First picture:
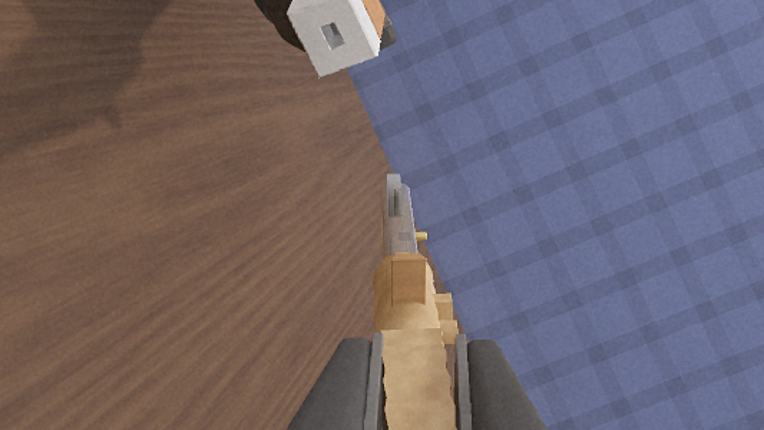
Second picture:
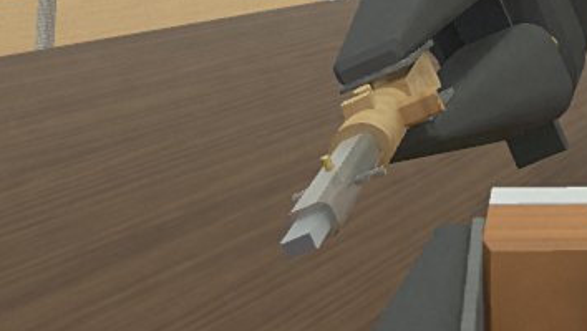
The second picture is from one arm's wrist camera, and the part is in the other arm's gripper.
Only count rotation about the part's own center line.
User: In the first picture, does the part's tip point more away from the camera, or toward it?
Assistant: away
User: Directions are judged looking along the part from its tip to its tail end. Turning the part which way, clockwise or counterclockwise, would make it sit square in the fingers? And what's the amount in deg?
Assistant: counterclockwise, 0.3 degrees
